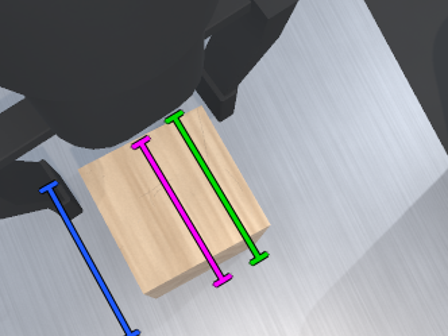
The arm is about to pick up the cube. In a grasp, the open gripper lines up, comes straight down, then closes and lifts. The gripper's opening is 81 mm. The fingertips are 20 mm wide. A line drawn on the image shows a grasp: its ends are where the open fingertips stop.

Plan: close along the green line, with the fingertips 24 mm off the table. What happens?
It's held firmly, and lifts cleanly.
